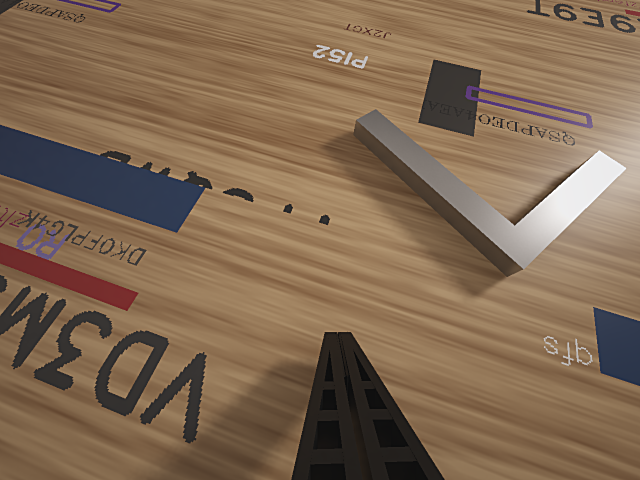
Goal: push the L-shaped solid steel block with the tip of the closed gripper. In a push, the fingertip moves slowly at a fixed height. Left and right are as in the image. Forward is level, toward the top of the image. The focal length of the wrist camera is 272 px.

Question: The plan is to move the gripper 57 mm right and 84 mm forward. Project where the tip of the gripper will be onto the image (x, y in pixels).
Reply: (445, 167)

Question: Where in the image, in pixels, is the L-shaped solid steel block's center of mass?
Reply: (488, 191)

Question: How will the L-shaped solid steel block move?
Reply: It slides, and turns clockwise by about 20° (seen from above).

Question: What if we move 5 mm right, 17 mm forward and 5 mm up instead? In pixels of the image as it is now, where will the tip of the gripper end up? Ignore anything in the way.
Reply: (349, 297)

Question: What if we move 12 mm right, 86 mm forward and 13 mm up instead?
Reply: (360, 142)
